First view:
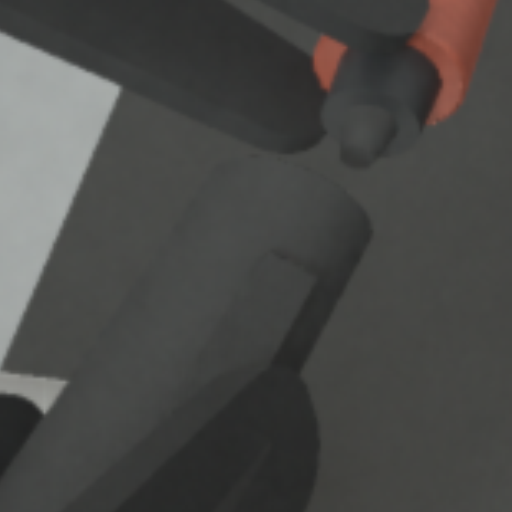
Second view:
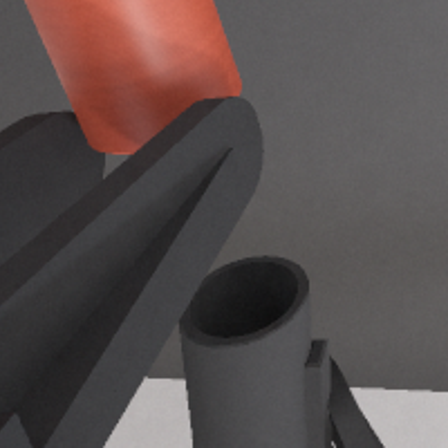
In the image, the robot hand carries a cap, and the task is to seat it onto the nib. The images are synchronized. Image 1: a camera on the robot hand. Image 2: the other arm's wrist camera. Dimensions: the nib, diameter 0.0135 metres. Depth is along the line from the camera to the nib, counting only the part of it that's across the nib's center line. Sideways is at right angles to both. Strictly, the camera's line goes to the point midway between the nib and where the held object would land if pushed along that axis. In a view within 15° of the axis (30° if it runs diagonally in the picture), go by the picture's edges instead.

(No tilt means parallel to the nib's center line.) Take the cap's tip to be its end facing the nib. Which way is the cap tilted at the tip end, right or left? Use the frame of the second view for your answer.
Right

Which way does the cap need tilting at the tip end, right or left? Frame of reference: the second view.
Left

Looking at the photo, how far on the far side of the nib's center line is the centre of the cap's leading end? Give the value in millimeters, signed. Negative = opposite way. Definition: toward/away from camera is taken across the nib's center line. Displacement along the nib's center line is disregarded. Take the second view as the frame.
-7.3

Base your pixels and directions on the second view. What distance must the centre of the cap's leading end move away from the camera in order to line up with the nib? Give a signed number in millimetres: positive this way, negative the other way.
7.3

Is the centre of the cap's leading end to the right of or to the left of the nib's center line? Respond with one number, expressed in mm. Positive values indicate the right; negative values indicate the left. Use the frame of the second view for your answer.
0.4
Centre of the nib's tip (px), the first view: (356, 158)
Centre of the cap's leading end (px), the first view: (292, 206)
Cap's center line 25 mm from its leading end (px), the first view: (171, 408)
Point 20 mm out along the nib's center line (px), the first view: (305, 280)
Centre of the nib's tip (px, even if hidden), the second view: (202, 197)
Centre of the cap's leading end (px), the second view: (245, 297)
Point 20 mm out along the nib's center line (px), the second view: (240, 293)
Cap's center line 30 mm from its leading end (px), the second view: (257, 439)
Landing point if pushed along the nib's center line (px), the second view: (215, 221)
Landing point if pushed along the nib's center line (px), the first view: (334, 115)

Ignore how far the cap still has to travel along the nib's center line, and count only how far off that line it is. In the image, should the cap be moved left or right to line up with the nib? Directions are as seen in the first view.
Right

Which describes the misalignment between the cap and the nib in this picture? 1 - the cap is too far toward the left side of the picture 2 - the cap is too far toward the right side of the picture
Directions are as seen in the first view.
1
